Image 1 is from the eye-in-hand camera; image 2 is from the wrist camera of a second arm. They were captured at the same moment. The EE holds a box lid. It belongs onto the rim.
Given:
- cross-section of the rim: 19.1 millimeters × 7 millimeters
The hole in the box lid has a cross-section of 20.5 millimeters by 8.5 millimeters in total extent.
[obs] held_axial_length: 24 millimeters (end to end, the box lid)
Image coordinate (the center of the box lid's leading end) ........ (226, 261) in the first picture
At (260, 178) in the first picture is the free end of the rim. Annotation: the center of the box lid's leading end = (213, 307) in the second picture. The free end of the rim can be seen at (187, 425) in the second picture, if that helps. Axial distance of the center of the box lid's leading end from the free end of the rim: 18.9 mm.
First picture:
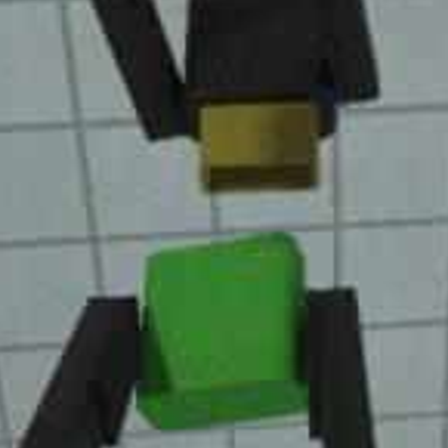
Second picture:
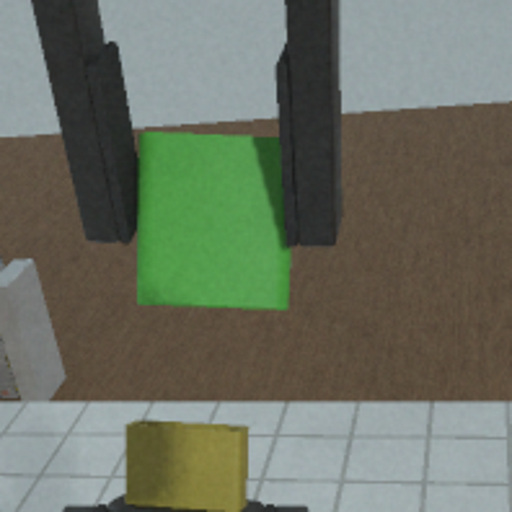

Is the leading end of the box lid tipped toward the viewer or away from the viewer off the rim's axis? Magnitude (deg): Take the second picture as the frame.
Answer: 0°

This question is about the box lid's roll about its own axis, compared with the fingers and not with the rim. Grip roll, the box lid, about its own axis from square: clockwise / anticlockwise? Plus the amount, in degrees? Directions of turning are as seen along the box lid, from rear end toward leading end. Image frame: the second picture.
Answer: Anticlockwise, 12°

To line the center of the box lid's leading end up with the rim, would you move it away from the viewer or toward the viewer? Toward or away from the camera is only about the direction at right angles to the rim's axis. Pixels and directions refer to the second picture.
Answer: Away

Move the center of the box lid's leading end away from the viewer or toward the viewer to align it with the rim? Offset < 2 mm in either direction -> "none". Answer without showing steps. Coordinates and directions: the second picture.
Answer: Away

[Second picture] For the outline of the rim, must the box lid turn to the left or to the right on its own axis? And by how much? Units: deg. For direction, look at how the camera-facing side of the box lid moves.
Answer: Left, 12°

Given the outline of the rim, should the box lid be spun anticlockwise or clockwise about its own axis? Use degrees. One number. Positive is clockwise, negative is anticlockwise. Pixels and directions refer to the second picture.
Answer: 12
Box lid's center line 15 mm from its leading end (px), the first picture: (224, 349)
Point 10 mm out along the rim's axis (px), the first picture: (259, 227)
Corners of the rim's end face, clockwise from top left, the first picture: (197, 165), (319, 161), (320, 190), (202, 194)
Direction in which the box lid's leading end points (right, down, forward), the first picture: [-0.02, -0.81, 0.58]
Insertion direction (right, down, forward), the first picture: [-0.03, -0.81, 0.59]
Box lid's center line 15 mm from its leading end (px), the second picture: (216, 204)
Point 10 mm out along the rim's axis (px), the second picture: (188, 363)
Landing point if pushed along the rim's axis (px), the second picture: (211, 429)
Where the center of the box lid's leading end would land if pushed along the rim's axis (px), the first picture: (228, 165)

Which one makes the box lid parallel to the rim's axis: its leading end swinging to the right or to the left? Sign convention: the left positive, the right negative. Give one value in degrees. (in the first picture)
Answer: 0
